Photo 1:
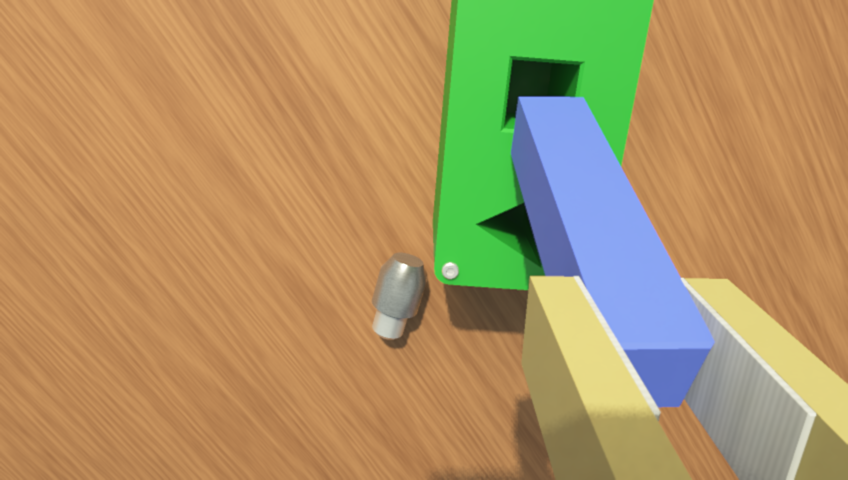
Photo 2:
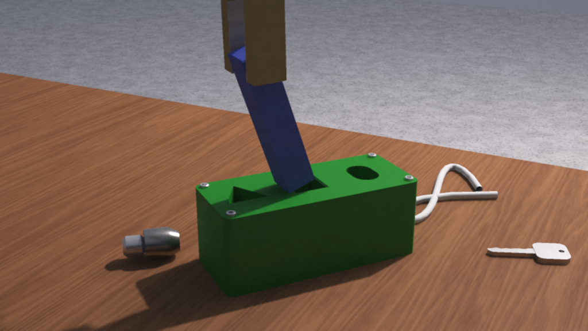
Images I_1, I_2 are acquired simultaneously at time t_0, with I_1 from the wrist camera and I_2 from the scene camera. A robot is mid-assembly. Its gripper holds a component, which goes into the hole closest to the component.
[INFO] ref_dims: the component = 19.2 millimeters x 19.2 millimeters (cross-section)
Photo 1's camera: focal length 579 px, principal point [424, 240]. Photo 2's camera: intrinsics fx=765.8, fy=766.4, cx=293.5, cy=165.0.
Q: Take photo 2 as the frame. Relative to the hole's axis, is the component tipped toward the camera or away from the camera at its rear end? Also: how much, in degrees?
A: toward, 13°

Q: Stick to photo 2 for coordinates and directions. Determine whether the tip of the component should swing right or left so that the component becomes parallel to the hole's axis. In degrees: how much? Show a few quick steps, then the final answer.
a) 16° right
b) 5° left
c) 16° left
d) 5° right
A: Tip at [294, 181]
50 mm back along its center line: [271, 114]
If it were straight, that would be at [295, 104]
The difference has a component of 23.2 px left
At about 1.67 px/mm, that's 23.2 / 1.67 = 13.9 mm
Its rear end leans asin(13.9 / 50) = 16° that way, so its tip points right
=> c

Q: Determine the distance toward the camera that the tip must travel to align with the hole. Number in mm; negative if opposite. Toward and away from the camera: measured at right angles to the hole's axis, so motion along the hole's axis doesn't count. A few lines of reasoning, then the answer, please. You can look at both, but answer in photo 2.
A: Photo 2: tip at [294, 181], hole at [304, 183]
Photo 1: tip at [545, 124], hole at [541, 97]
Let g be the gap along the axis, d the offset away from photo 2's camera, and s the offset to the right in photo 2
s ≈ -6.2 mm
In photo 2 it looks 1.5 mm out along the axis: 0.92 g + 0.39 d = 1.5
In photo 1 it looks 5.2 mm out along the axis: 0.22 g - 0.98 d + 0.03 s = 5.2
Solving: g = 3.6 mm, d = -4.7 mm
=> -4.7

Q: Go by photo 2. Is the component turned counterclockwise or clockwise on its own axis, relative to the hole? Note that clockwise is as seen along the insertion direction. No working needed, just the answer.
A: counterclockwise
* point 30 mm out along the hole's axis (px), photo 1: [563, 110]
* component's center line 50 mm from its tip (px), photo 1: [586, 228]
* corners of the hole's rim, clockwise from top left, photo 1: [512, 59], [581, 64], [570, 134], [504, 128]
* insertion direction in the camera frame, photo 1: [0.00, -0.34, 0.94]
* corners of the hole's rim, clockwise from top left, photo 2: [283, 180], [311, 175], [327, 186], [297, 192]
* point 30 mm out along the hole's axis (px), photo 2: [305, 139]
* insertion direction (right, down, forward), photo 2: [0.00, 0.93, 0.37]
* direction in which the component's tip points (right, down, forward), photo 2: [0.28, 0.80, 0.54]
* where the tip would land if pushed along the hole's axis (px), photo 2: [294, 186]
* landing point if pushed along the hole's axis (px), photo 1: [543, 123]
